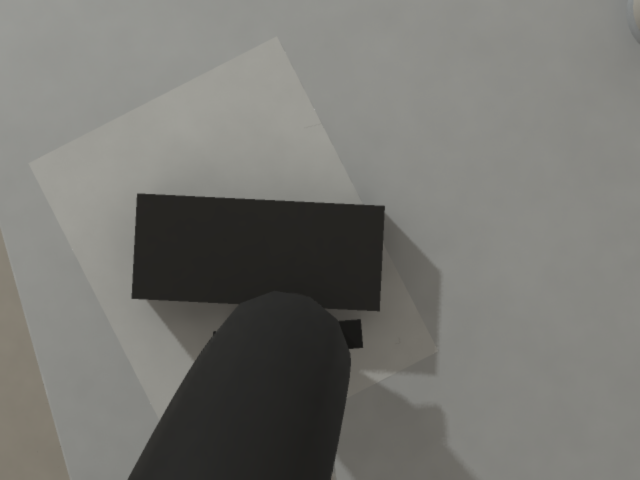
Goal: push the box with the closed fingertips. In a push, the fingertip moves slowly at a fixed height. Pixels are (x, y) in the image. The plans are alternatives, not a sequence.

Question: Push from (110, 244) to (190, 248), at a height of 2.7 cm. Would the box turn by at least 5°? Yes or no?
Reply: No

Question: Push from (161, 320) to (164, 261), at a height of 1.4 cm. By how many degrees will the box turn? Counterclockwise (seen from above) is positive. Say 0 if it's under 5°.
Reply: -20

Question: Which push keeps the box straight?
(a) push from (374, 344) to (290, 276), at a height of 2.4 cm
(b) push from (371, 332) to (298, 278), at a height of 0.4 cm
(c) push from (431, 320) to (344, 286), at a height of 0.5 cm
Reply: (c)
